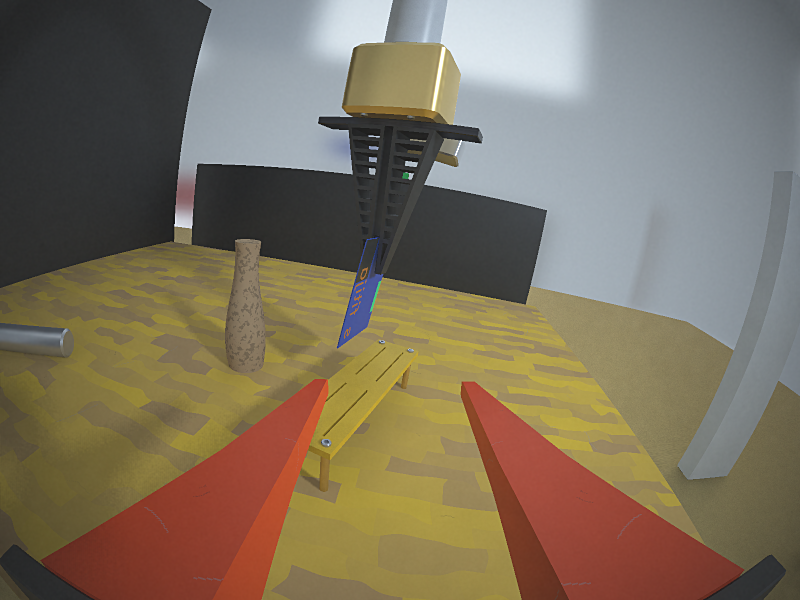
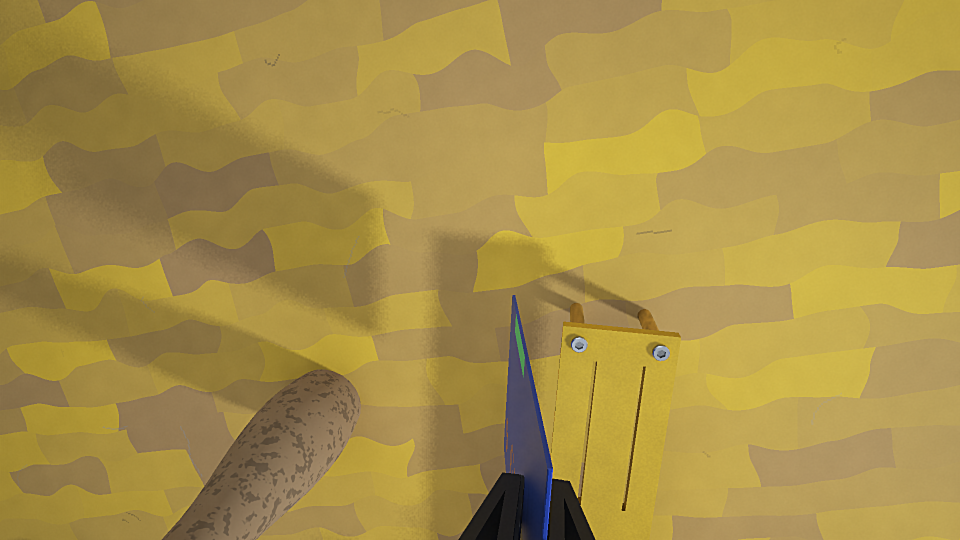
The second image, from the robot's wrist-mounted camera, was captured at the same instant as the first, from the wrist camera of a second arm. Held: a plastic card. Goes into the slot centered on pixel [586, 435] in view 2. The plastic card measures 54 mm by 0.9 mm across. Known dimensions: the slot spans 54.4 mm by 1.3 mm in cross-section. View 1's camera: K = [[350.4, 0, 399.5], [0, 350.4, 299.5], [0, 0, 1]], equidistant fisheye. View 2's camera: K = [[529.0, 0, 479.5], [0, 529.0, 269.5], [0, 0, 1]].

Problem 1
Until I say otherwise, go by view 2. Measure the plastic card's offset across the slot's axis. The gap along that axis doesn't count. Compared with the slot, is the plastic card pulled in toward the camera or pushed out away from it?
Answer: Pulled in
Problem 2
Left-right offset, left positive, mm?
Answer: 26 mm
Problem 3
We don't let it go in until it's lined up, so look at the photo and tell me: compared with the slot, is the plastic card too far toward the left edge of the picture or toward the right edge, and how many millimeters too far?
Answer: Toward the left edge, 26 mm
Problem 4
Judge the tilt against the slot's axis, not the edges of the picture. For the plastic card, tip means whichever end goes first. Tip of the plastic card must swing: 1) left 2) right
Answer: 2
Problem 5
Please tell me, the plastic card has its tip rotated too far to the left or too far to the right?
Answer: Too far to the left.
